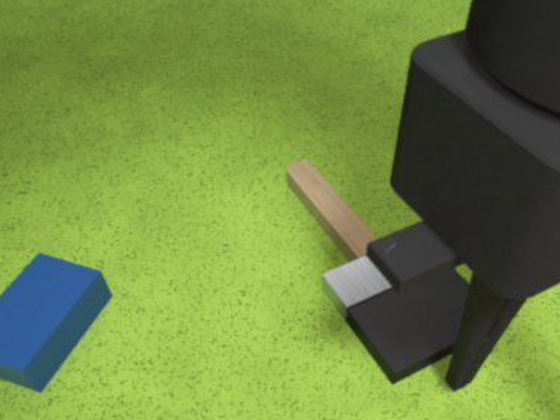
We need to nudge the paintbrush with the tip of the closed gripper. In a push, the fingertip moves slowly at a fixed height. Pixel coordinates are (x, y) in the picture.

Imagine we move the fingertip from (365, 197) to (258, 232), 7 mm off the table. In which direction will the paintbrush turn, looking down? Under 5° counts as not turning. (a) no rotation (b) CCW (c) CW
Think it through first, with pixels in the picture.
In the picture, it goes mostly left.
The center of mass is at (381, 270).
The push's line passes above the center of mass.
Pushing left, above the center of mass, turns it counterclockwise.
Answer: b
